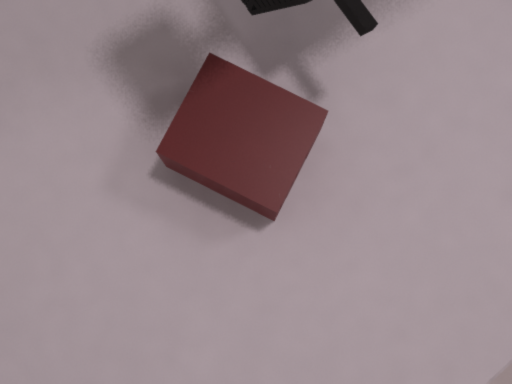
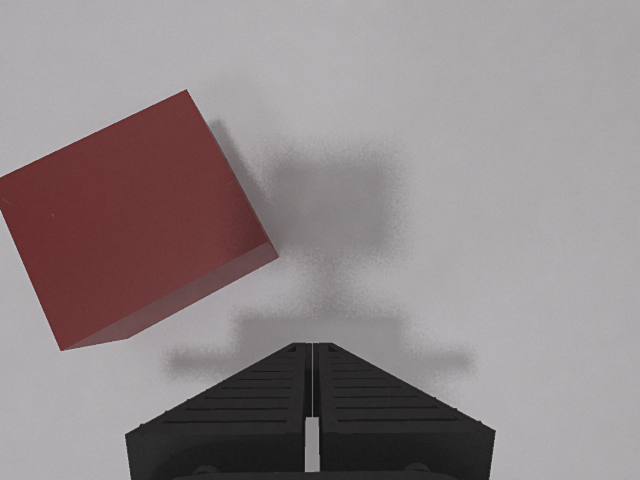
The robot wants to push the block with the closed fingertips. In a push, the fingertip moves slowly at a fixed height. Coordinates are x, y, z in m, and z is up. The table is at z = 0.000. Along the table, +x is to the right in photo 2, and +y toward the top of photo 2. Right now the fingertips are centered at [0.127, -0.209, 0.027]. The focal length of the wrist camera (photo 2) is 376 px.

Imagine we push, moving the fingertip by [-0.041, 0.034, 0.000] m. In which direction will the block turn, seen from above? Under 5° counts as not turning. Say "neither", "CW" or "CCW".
neither
